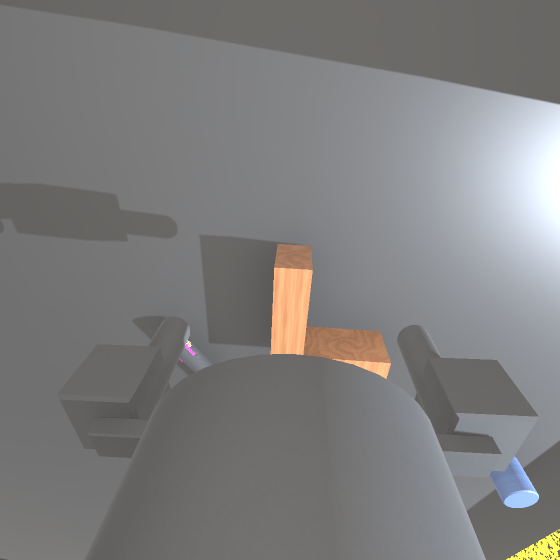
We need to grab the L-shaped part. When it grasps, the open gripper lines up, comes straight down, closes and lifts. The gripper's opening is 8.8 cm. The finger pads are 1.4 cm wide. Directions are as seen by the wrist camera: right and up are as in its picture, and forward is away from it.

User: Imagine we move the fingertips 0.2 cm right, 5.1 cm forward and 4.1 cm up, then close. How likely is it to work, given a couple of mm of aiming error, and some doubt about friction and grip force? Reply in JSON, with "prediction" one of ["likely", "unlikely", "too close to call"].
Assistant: {"prediction": "unlikely"}

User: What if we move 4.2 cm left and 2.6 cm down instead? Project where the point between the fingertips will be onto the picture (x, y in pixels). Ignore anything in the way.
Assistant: (193, 391)

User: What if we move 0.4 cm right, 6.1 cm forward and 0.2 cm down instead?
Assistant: (295, 319)
